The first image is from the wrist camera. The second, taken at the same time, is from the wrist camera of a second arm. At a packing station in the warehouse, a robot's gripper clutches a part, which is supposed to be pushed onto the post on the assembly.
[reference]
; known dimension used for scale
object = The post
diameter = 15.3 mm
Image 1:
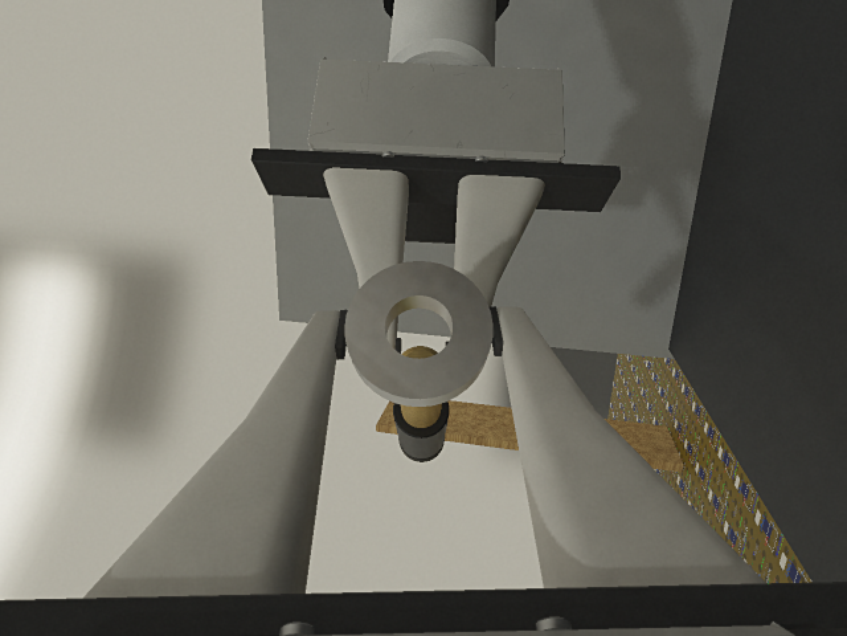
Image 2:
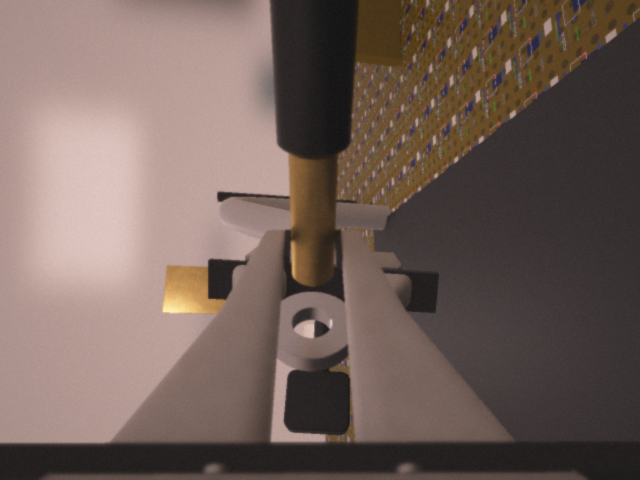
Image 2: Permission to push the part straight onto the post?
Yes. It's lined up and straight, so slide it straight on.
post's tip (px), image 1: (420, 367)
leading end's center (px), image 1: (419, 337)
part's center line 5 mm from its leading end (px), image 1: (418, 330)
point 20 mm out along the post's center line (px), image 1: (419, 344)
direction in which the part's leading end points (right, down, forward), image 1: [0.01, 0.39, 0.92]
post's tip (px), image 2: (312, 276)
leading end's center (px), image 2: (311, 322)
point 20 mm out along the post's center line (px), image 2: (312, 313)
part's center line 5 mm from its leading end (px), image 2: (311, 330)
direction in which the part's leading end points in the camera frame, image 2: [0.01, -0.81, -0.59]
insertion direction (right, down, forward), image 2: [0.01, -0.81, -0.59]
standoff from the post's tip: 25 mm
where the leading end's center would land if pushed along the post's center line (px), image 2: (312, 276)
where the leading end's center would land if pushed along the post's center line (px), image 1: (419, 367)
